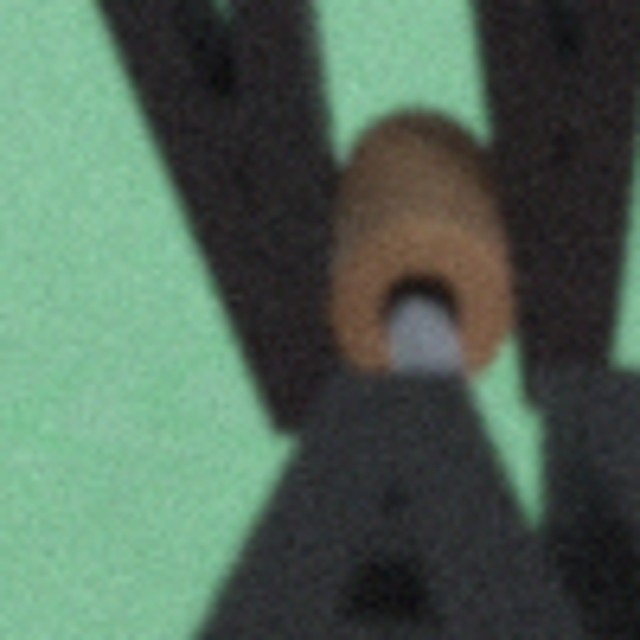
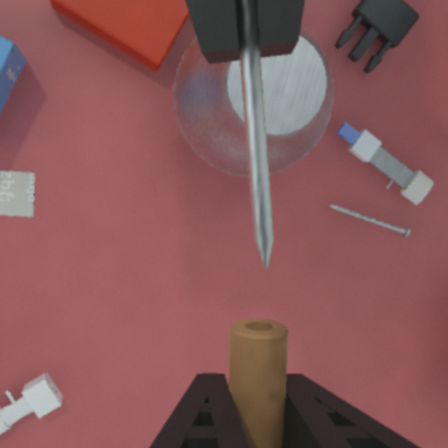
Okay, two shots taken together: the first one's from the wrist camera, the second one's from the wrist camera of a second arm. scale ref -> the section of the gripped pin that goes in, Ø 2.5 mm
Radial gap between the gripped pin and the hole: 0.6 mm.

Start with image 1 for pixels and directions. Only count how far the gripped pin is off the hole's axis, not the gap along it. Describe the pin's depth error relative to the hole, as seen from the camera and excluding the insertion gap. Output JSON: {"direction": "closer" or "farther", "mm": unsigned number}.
{"direction": "closer", "mm": 3}
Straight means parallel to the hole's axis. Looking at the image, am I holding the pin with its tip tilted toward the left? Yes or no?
Yes
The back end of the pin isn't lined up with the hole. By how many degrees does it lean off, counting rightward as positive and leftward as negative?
+6°
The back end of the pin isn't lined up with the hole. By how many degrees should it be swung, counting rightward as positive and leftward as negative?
-6°
